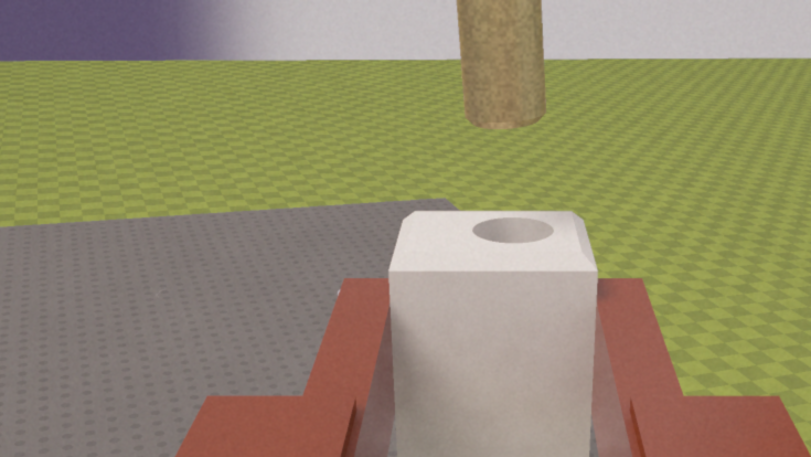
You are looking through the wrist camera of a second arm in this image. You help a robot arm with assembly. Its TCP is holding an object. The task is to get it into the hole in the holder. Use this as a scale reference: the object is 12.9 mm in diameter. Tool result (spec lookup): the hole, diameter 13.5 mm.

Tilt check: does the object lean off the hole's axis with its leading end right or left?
right

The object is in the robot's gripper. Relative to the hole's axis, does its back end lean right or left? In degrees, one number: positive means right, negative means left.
-4

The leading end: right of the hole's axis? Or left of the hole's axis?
left

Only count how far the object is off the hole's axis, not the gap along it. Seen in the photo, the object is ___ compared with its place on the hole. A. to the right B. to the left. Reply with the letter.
B

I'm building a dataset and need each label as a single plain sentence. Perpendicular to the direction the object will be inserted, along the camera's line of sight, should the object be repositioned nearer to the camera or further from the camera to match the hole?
It should be repositioned nearer to the camera.

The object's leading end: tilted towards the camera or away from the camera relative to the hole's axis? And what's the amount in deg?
towards, 1 degree

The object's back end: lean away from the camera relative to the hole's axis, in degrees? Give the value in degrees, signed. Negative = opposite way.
1

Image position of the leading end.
[506, 122]

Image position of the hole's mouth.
[513, 229]

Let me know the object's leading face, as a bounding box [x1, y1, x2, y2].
[474, 115, 538, 129]

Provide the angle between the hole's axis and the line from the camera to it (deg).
71 degrees

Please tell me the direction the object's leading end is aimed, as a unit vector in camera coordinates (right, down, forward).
[0.06, 0.93, 0.37]

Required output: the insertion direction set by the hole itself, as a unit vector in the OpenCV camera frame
[0.00, 0.92, 0.39]

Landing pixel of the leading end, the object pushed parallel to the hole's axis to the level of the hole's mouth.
[505, 227]
